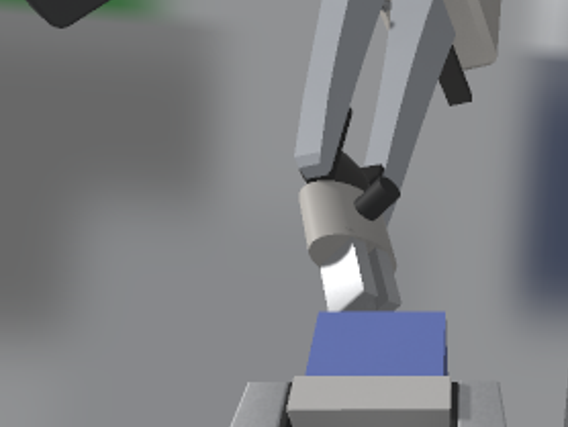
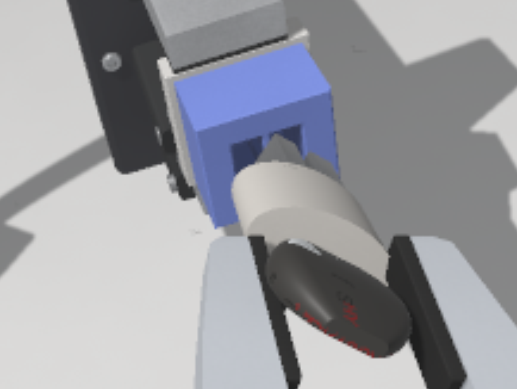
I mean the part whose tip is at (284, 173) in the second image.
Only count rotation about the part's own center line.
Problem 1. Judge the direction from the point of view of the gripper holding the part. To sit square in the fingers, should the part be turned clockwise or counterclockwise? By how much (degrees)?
counterclockwise, 26 degrees

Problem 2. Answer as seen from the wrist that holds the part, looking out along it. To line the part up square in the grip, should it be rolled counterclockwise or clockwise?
counterclockwise

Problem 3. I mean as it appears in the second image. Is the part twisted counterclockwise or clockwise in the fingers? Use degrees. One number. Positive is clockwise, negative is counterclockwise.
26
